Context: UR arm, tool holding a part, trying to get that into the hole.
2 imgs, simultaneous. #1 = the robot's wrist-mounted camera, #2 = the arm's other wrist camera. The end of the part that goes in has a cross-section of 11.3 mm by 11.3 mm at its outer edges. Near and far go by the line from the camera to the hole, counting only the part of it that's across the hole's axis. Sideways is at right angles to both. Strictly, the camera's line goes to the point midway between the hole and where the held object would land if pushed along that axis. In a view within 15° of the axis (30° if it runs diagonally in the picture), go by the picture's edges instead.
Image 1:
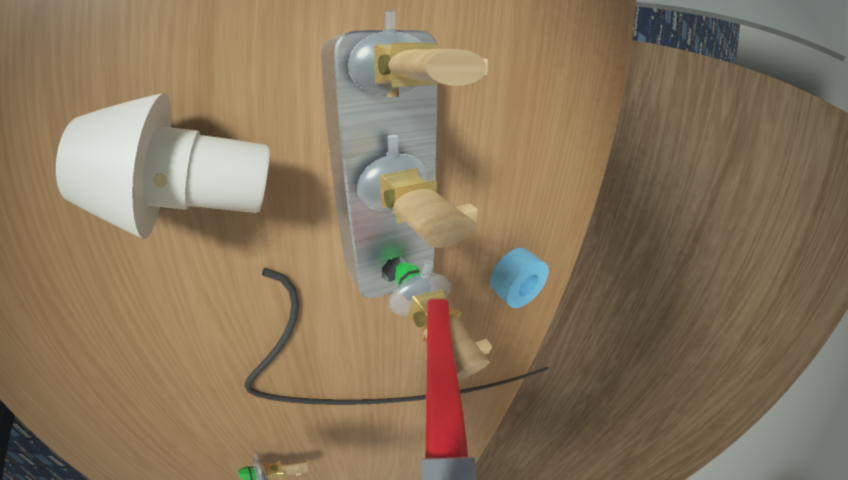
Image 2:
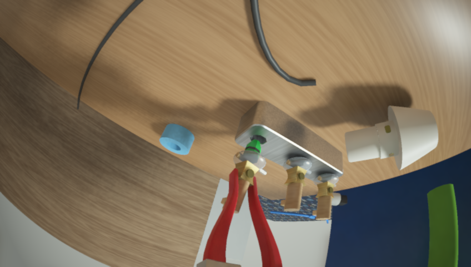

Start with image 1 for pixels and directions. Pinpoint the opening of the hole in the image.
[394, 269]

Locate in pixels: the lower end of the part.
[402, 267]

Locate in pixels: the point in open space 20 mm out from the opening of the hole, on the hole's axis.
[414, 296]

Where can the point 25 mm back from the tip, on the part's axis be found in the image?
[428, 306]

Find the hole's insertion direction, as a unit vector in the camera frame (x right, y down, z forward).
[-0.47, -0.48, 0.74]

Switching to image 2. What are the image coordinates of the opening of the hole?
[258, 139]

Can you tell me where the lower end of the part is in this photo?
[256, 142]

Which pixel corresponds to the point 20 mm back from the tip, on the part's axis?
[248, 163]

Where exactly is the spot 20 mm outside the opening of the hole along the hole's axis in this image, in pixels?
[253, 162]

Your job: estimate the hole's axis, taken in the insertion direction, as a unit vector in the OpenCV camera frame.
[0.24, -0.81, 0.53]

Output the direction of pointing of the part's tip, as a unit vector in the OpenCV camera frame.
[0.34, -0.75, 0.56]

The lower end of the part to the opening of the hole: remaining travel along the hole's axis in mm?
1 mm

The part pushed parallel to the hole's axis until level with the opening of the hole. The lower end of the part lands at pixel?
[256, 141]

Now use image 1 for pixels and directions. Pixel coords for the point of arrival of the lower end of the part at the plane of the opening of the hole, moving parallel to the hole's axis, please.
[401, 266]

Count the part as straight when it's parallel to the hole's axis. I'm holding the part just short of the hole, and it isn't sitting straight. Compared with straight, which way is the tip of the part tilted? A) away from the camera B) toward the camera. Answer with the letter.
B

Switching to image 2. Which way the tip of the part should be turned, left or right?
It should be turned to the left.
